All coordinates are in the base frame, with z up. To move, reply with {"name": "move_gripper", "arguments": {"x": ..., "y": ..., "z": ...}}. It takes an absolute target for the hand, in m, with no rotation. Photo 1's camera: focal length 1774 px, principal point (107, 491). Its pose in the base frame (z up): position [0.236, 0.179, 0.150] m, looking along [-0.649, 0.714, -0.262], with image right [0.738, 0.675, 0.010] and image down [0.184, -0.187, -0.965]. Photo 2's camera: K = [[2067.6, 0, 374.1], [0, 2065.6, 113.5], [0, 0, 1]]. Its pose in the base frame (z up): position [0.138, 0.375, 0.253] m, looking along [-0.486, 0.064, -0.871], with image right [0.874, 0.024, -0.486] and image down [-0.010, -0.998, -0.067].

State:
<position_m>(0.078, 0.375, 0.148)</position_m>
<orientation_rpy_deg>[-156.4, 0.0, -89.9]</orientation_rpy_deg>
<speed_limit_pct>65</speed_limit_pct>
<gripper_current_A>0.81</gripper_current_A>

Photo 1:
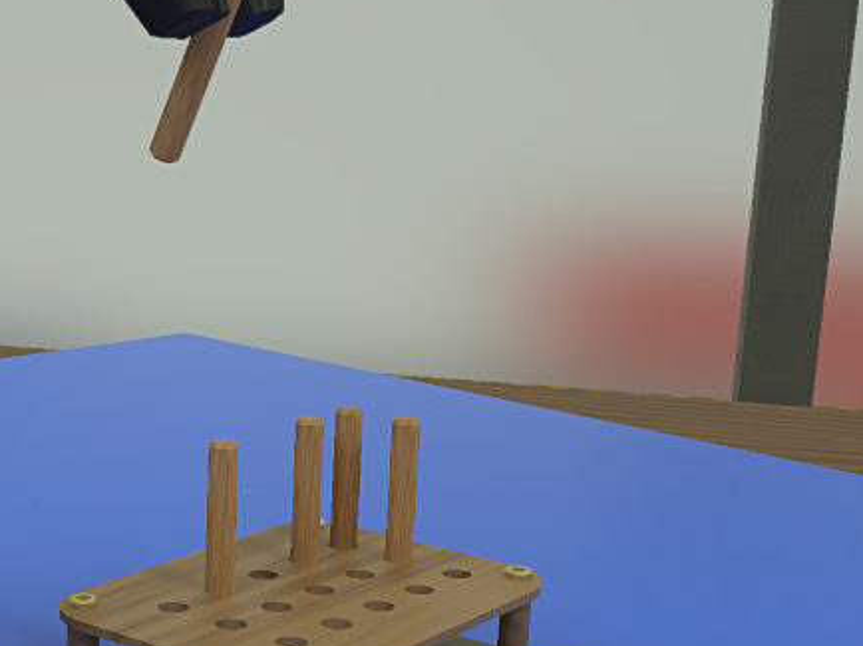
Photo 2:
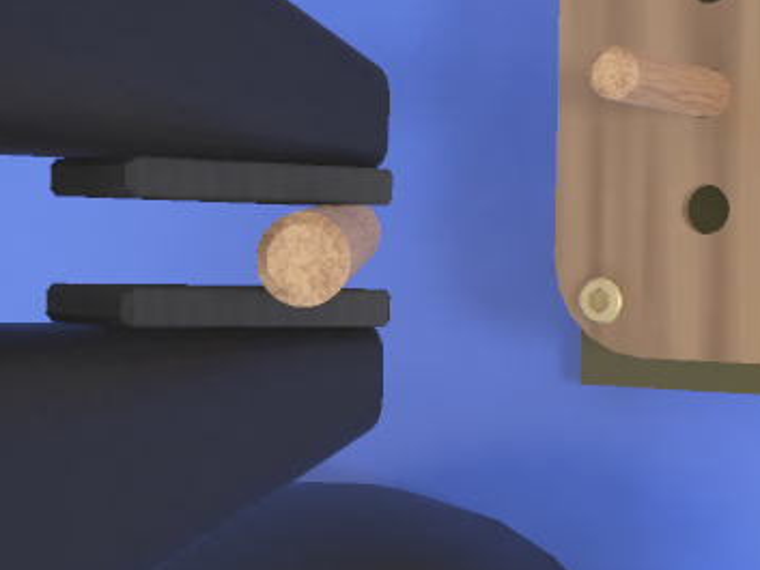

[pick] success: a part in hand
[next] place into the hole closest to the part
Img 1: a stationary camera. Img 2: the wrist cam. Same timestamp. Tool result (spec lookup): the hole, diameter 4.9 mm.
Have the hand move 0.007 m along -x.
{"name": "move_gripper", "arguments": {"x": 0.071, "y": 0.375, "z": 0.148}}
